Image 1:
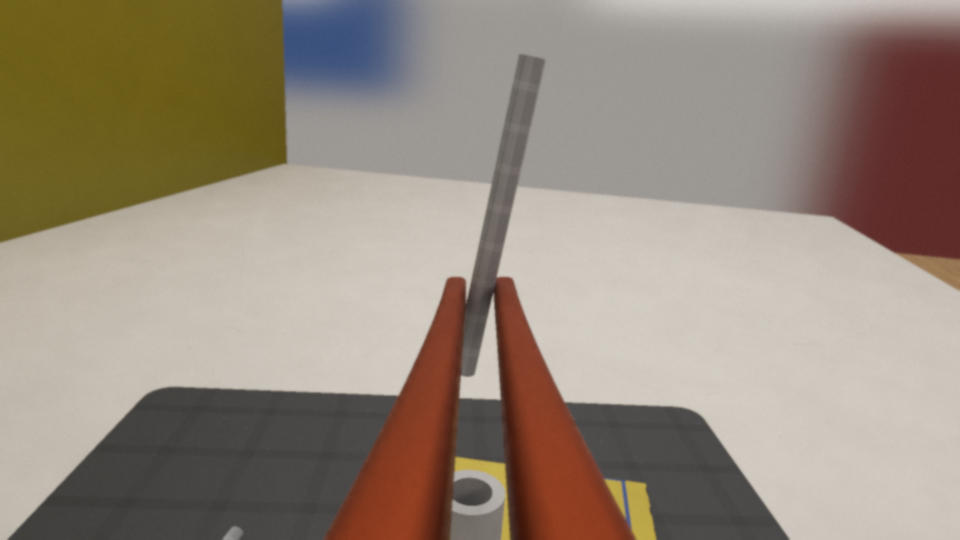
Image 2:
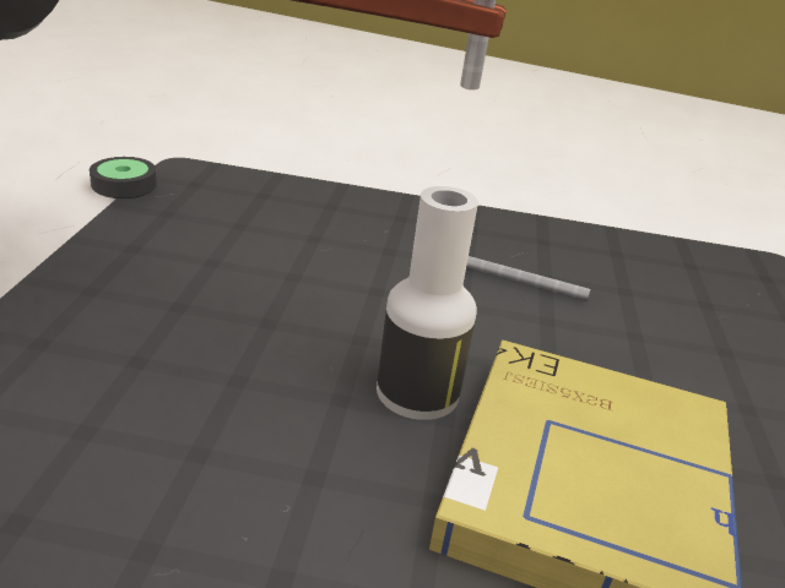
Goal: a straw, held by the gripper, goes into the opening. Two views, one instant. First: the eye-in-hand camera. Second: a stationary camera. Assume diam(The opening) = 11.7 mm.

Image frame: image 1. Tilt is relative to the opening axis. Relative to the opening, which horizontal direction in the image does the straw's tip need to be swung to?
Right
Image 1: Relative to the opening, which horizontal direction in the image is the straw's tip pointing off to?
Left
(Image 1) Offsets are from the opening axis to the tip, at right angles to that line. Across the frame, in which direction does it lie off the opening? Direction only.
left
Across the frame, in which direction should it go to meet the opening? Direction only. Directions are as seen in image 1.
right
